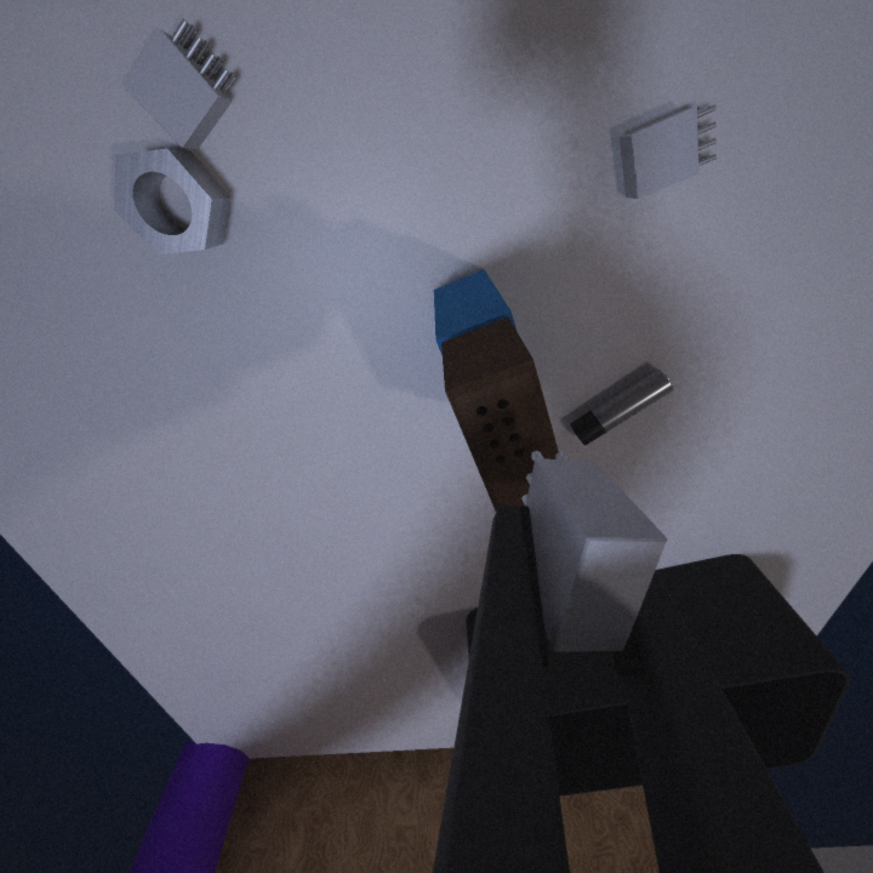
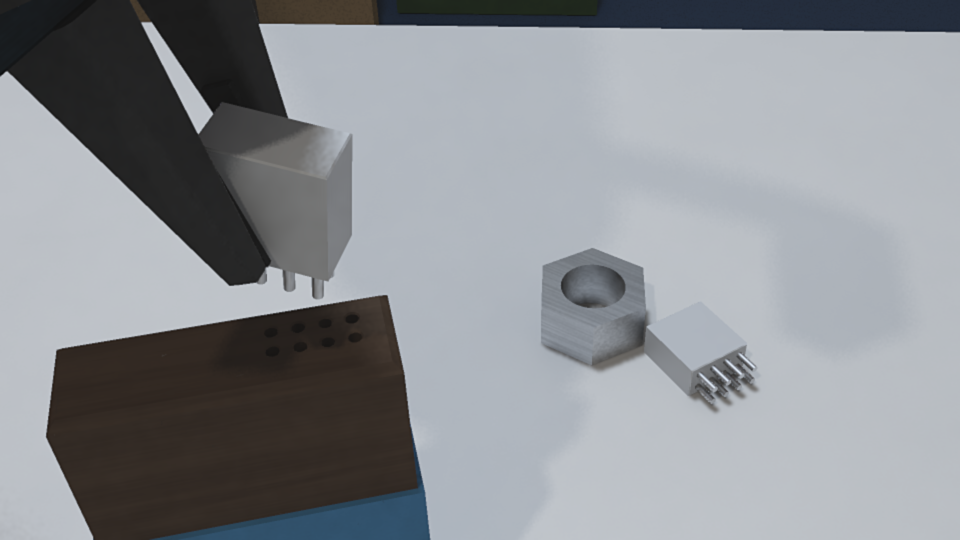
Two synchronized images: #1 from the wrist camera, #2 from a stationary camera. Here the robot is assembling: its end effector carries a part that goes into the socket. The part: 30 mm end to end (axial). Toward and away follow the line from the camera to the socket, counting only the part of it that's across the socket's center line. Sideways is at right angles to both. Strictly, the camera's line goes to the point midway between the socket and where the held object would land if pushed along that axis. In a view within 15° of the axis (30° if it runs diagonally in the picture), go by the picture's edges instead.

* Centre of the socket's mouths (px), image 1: (501, 433)
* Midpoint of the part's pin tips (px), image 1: (540, 488)
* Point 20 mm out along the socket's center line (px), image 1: (516, 484)
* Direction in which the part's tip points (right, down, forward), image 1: [-0.08, -0.41, 0.91]
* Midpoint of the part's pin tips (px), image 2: (281, 273)
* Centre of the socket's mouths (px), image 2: (312, 333)
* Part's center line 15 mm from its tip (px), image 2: (276, 209)
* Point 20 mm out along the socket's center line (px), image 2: (296, 252)
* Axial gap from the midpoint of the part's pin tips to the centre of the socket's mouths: 0.020 m
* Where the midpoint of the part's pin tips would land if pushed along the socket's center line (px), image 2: (297, 353)
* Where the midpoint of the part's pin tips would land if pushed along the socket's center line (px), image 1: (522, 437)
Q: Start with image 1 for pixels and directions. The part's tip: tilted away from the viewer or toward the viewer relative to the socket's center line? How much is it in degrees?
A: 6.0° away
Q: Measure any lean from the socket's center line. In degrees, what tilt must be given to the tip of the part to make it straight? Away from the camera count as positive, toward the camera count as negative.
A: -6.0°
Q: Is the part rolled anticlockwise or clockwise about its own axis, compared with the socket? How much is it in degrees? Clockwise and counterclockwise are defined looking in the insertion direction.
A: 26.5° clockwise
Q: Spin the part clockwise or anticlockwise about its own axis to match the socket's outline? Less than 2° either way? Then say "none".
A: Anticlockwise
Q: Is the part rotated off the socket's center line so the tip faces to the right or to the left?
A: Left
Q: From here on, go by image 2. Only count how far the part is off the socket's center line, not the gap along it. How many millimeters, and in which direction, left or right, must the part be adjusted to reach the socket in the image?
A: 3 mm, right
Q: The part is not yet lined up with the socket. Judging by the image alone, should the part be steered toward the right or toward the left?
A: Toward the right
